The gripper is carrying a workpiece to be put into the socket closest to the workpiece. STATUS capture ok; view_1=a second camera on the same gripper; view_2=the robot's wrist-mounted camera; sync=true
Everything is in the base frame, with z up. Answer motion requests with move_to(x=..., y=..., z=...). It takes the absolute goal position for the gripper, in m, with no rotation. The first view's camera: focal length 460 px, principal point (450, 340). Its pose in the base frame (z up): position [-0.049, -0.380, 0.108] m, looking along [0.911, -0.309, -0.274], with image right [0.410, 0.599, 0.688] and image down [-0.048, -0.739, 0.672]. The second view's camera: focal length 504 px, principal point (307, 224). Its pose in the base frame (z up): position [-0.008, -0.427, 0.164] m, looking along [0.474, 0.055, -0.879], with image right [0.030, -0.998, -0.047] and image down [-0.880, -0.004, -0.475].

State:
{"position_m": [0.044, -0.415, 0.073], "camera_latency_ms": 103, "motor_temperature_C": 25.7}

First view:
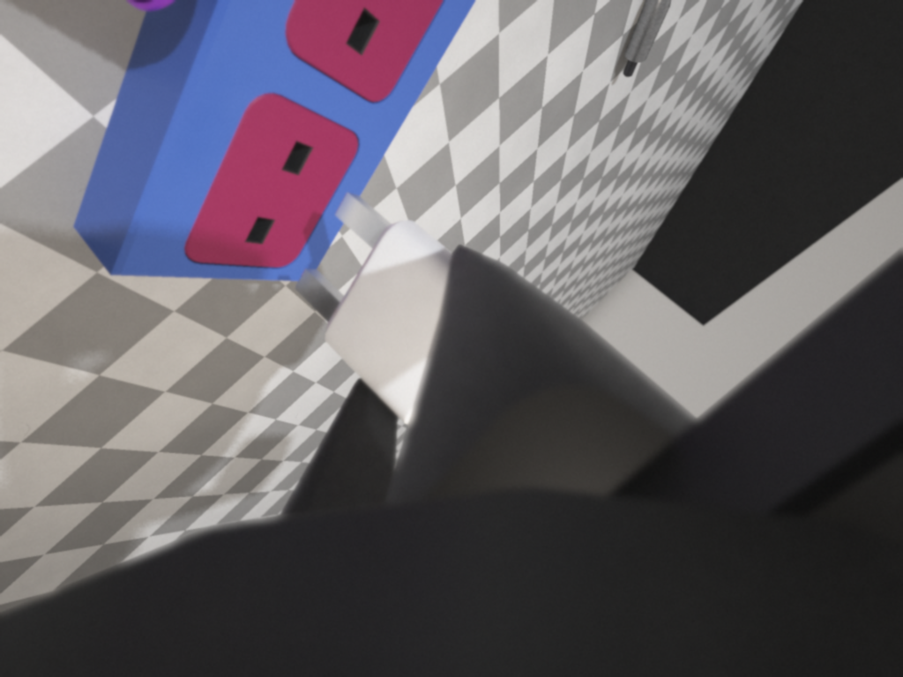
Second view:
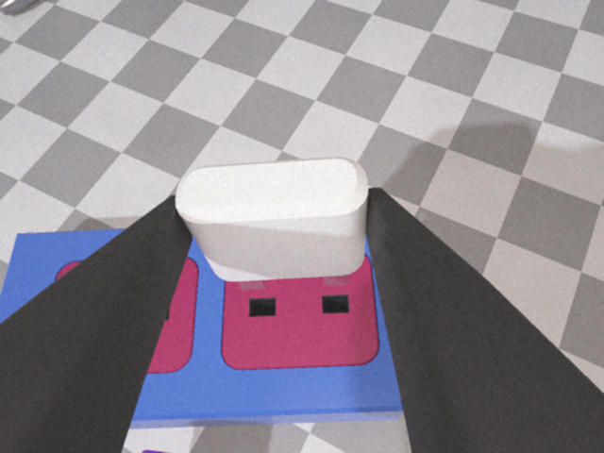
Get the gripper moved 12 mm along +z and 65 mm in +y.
move_to(x=0.044, y=-0.350, z=0.085)
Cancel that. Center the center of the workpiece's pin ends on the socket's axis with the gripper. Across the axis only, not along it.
move_to(x=0.044, y=-0.415, z=0.073)
